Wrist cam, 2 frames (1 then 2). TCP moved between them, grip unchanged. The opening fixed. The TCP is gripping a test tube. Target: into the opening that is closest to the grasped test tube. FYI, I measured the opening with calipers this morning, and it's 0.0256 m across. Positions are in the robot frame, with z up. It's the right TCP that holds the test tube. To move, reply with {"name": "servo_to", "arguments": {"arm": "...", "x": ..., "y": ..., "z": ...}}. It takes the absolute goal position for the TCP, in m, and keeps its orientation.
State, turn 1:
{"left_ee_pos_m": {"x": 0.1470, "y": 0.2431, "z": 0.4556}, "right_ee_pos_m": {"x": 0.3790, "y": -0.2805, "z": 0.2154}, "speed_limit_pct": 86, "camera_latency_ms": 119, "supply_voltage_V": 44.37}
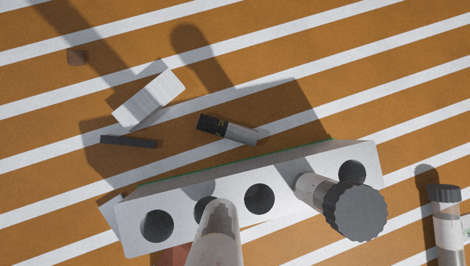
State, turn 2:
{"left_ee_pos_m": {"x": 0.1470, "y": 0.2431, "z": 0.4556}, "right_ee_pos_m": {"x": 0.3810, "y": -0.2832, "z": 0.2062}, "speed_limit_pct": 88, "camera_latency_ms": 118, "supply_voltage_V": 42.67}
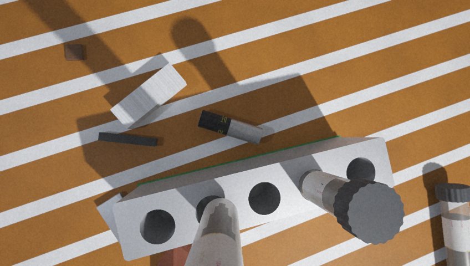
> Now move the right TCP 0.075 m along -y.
{"name": "servo_to", "arguments": {"arm": "right", "x": 0.3810, "y": -0.3582, "z": 0.2062}}

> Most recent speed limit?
88%
